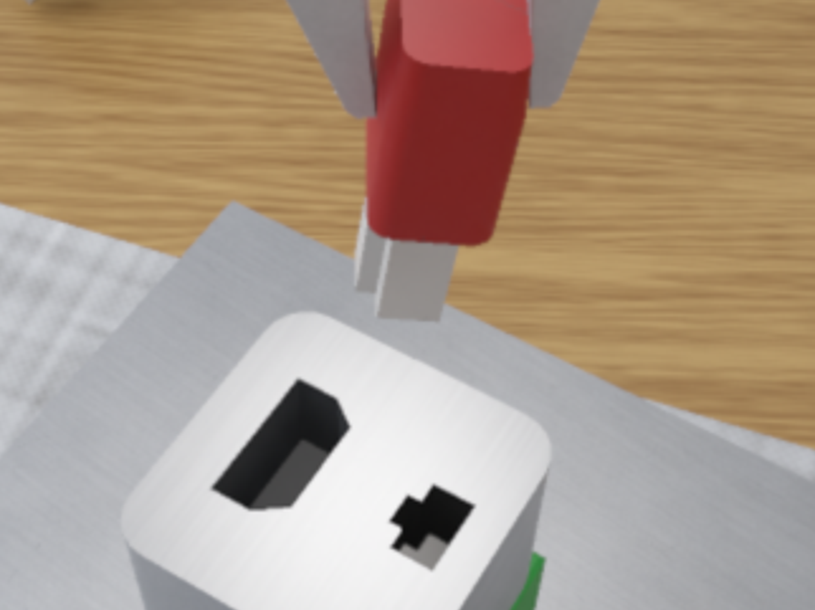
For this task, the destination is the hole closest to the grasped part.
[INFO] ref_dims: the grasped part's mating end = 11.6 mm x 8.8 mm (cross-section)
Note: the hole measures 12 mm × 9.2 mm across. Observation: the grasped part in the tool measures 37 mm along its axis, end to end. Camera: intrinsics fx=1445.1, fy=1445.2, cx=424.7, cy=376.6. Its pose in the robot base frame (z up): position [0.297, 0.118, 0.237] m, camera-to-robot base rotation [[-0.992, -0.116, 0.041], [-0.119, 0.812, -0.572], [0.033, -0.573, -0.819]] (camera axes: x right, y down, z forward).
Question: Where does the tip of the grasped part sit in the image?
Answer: [406, 278]
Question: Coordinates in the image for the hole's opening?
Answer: [433, 526]
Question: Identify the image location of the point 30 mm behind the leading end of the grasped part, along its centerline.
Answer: [452, 64]
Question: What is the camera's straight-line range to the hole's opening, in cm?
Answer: 19.6 cm
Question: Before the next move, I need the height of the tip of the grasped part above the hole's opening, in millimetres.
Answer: 51 mm
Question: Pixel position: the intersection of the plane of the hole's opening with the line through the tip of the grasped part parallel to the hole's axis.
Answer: [398, 516]
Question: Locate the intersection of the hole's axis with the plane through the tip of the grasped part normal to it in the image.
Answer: [451, 290]
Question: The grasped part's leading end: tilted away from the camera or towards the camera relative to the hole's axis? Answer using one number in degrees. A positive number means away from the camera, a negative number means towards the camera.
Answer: -2
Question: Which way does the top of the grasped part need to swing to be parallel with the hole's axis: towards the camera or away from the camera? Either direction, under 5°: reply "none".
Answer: none
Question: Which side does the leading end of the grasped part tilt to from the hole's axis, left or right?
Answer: Left
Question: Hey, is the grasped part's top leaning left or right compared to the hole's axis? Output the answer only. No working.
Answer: Right
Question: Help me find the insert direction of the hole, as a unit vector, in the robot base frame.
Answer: [0.00, 0.00, -1.00]
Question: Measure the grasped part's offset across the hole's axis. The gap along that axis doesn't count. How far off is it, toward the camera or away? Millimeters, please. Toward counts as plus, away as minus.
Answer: -1 mm
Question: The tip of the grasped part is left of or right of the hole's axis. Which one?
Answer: Left
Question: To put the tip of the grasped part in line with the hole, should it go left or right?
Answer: Right
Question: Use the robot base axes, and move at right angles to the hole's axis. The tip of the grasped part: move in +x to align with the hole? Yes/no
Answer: No
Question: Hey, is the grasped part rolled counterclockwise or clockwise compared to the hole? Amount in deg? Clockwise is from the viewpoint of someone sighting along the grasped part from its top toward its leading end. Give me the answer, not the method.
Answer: Counterclockwise, 32°
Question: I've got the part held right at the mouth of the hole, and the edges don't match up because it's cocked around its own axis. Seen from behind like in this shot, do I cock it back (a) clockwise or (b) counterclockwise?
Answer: a
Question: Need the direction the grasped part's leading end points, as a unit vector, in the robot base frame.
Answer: [0.11, 0.04, -0.99]
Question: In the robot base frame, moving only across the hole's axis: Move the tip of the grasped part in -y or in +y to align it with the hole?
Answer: +y
